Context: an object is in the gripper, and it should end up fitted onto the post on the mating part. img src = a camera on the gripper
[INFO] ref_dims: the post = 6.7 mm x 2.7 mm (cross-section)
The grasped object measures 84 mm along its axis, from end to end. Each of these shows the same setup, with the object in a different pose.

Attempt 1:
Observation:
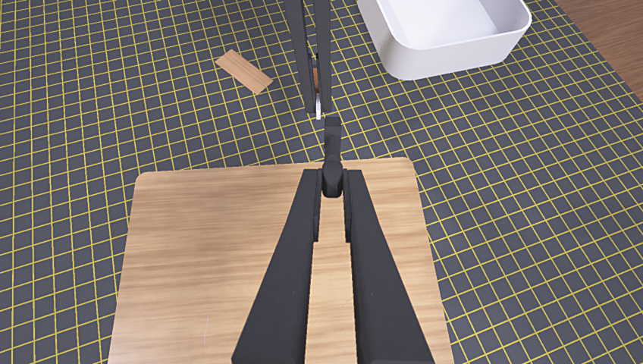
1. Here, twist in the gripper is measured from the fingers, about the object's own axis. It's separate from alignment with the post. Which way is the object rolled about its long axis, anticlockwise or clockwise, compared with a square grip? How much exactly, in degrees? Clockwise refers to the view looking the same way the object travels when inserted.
0.0 degrees
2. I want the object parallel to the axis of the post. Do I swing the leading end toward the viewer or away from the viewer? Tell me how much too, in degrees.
14.7 degrees toward
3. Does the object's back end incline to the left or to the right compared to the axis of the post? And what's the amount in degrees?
1.8 degrees left
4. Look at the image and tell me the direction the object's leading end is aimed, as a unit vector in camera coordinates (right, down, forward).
[0.03, -0.46, 0.89]

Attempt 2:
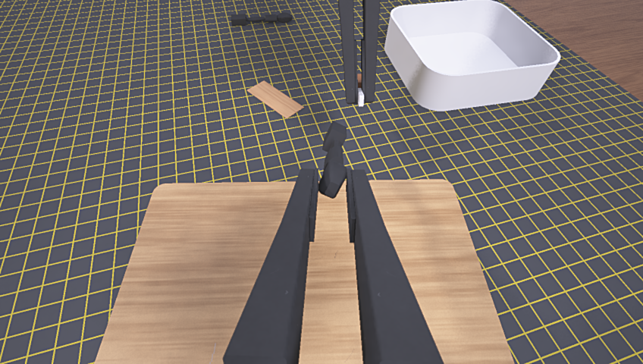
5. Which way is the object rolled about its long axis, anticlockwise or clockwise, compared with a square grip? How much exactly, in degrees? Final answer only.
24.1 degrees clockwise
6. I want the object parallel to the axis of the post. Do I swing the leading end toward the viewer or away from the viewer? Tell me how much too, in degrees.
3.2 degrees toward
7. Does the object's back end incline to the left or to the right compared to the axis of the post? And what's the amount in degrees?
0.6 degrees left
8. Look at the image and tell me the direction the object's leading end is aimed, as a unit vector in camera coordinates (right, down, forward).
[0.05, -0.41, 0.91]

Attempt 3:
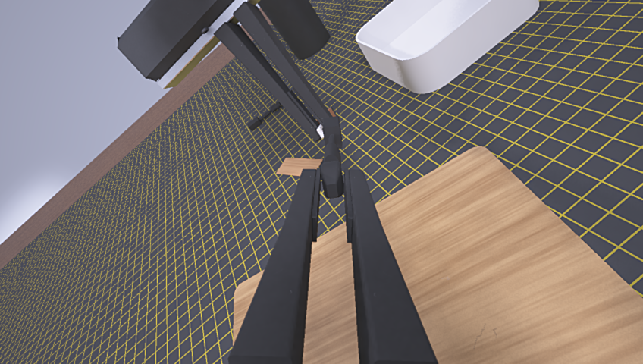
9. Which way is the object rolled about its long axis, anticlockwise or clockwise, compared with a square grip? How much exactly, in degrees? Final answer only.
9.8 degrees anticlockwise
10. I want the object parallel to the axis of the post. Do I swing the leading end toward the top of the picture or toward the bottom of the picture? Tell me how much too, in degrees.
6.7 degrees down
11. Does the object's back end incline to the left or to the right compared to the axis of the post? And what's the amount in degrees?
5.3 degrees right
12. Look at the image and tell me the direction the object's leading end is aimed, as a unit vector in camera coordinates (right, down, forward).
[0.03, -0.46, 0.89]

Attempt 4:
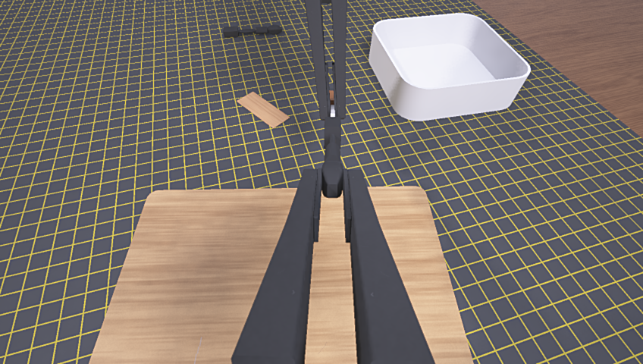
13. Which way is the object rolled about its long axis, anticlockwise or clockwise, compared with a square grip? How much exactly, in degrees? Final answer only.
0.0 degrees
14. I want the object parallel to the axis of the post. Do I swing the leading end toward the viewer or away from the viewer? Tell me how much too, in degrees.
0.0 degrees
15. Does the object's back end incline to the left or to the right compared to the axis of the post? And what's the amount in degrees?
0.0 degrees
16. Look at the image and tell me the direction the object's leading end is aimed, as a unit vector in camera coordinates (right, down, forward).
[0.03, -0.46, 0.89]

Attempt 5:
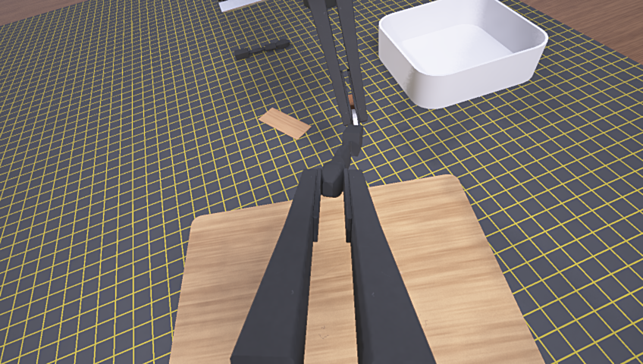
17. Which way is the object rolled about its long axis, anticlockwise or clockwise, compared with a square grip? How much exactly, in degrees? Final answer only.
0.7 degrees clockwise
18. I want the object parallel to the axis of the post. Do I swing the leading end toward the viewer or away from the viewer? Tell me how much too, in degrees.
6.2 degrees toward
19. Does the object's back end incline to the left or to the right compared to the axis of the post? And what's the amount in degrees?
10.0 degrees left
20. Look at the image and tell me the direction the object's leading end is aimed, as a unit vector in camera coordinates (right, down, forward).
[0.23, -0.39, 0.89]

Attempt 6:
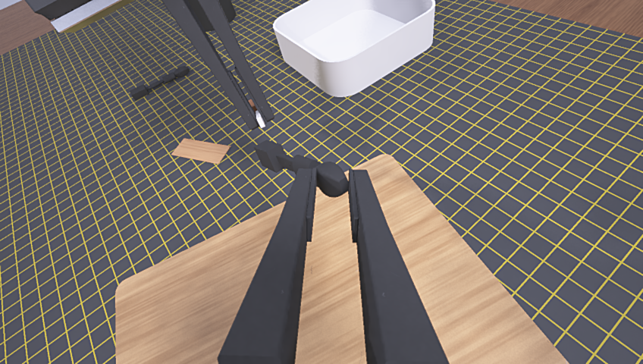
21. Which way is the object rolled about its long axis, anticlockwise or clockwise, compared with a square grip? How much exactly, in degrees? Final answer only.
22.9 degrees anticlockwise
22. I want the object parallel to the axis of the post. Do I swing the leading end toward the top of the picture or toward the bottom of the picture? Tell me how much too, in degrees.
6.1 degrees up
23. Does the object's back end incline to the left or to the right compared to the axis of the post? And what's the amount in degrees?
20.2 degrees right
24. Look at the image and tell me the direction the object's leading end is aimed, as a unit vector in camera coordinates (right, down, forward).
[-0.53, -0.23, 0.81]

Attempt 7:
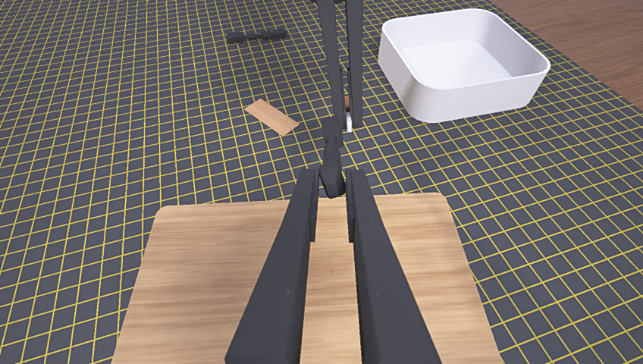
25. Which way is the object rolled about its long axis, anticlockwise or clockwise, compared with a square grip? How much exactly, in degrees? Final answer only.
18.6 degrees anticlockwise
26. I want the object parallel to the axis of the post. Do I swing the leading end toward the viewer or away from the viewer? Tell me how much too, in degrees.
0.0 degrees
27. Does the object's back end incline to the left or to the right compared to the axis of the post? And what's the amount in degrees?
0.0 degrees
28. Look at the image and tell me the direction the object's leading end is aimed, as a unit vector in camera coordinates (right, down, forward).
[0.03, -0.46, 0.89]

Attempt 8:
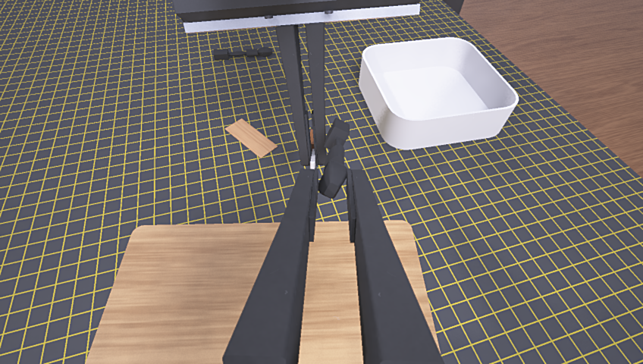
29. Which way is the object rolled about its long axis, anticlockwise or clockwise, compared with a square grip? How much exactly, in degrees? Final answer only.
25.7 degrees clockwise
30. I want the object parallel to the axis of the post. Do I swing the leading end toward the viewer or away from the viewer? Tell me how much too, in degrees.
1.3 degrees toward
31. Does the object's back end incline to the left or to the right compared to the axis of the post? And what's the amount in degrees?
2.6 degrees left
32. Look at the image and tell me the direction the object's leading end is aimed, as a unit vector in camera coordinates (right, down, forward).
[0.08, -0.43, 0.90]
